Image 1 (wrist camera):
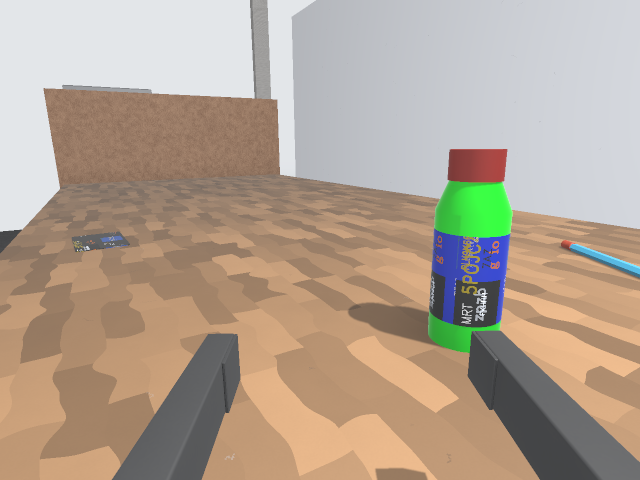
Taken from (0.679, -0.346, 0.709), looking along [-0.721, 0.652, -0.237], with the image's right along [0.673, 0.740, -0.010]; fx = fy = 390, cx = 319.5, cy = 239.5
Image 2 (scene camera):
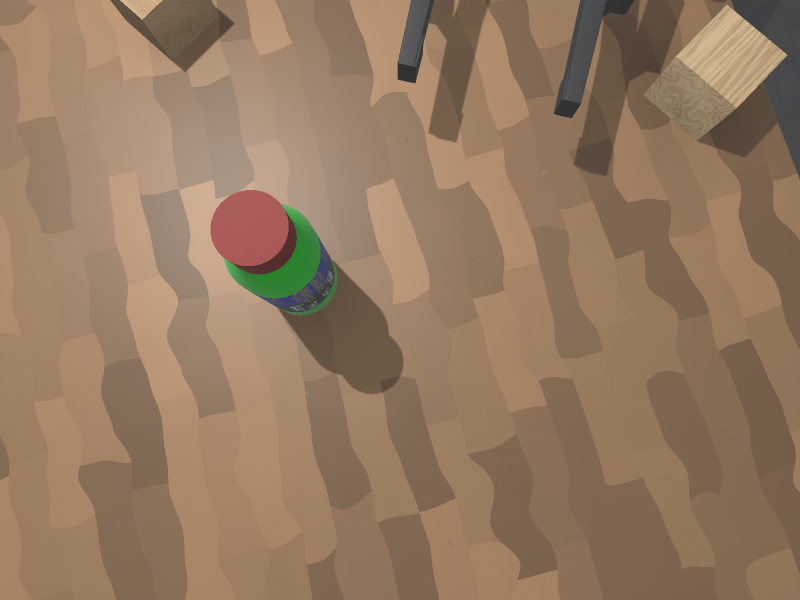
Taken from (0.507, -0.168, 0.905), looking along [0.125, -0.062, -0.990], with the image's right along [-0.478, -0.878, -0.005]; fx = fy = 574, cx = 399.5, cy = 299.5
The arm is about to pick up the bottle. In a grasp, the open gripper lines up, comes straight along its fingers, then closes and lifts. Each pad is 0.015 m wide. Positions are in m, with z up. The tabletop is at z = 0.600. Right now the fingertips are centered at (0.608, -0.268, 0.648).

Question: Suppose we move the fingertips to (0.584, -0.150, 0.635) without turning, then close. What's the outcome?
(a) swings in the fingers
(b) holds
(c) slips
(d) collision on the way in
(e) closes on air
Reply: b

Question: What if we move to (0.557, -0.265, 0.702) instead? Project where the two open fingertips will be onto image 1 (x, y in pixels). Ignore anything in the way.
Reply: (166, 165) and (354, 163)

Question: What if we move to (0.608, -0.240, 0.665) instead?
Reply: (309, 281) and (514, 279)

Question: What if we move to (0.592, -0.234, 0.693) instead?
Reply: (292, 193) and (485, 191)
